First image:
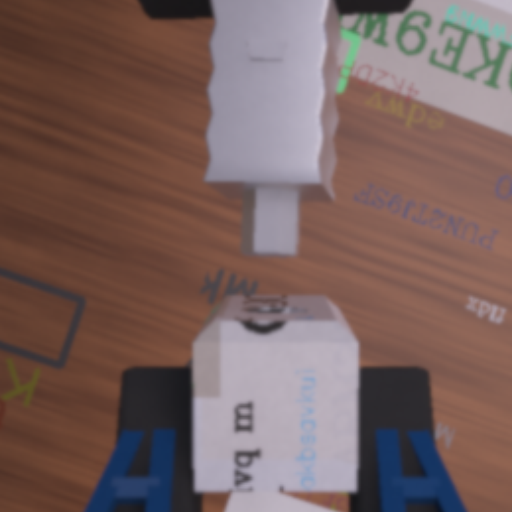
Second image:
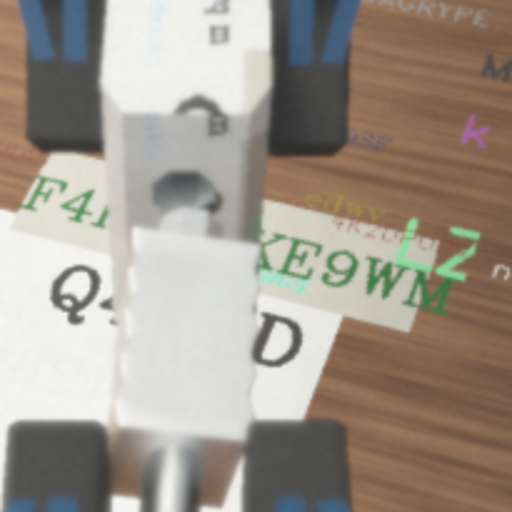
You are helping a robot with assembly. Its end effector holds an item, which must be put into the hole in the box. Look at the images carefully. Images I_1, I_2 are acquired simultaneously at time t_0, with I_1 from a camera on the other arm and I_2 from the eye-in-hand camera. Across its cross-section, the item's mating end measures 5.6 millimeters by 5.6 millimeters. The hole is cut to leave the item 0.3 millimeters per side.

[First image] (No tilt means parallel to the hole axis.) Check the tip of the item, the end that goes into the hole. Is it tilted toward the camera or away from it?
Toward the camera
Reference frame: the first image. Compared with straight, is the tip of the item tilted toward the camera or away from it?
The tip is tilted 7° toward the camera.
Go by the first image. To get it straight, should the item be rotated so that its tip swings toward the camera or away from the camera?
Away from the camera
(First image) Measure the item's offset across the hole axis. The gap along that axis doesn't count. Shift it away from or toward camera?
Away
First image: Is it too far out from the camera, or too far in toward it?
Too far in toward the camera, 1 mm.
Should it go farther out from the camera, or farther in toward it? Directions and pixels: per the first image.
Farther out from the camera, 1 mm.
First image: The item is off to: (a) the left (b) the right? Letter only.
a
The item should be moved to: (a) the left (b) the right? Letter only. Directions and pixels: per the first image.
b
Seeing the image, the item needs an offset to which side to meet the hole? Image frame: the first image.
The right
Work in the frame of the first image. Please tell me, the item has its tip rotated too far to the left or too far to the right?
Too far to the left.
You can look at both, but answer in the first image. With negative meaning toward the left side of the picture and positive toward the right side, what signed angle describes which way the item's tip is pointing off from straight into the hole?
-2°
